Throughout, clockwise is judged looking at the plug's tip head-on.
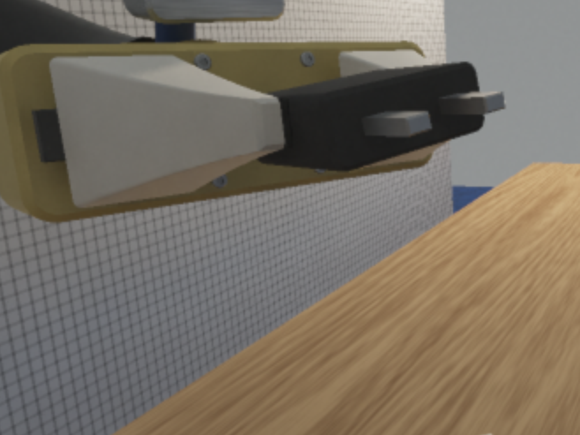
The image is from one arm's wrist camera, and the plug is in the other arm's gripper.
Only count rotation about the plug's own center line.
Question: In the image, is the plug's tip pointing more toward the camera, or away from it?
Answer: toward

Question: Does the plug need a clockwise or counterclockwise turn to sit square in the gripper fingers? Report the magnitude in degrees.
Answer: 8° clockwise

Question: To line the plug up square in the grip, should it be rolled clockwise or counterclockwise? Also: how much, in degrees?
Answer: 8° clockwise
